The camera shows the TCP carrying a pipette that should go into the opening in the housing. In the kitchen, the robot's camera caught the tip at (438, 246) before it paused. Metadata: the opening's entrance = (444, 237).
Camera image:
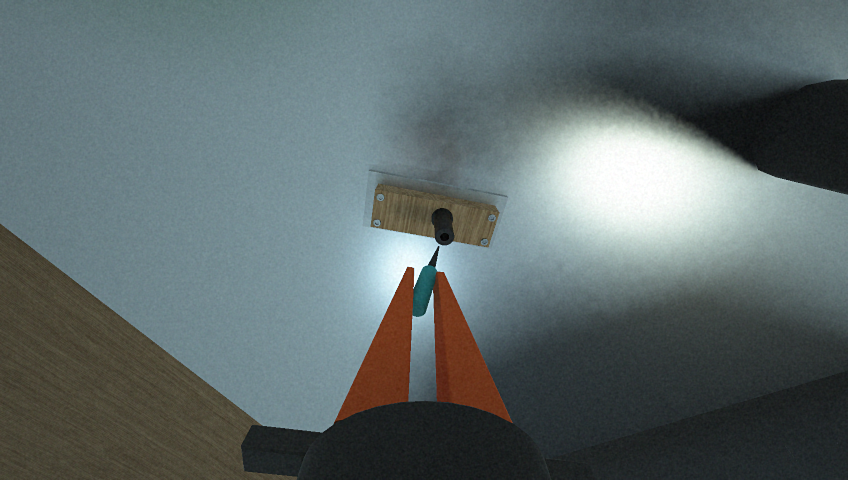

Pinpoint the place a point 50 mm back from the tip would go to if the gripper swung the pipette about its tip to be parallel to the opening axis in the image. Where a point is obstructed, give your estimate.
(442, 289)

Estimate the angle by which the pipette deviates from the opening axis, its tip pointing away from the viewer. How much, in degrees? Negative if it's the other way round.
3

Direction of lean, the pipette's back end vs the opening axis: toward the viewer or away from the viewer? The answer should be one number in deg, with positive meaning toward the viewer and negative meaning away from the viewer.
3

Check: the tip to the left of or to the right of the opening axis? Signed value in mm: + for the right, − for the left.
-5

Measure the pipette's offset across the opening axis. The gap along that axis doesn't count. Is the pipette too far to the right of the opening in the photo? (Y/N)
N

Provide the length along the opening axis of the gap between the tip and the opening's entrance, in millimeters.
20 mm

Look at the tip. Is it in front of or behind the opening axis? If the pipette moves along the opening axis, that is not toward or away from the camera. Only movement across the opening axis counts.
in front

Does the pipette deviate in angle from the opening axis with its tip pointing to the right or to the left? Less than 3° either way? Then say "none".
right

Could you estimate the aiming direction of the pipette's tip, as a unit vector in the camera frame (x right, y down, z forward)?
[0.20, -0.40, 0.90]

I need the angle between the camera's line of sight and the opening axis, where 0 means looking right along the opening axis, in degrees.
26°

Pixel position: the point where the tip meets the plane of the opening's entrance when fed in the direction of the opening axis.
(437, 234)

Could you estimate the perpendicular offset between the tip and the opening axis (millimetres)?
6 mm
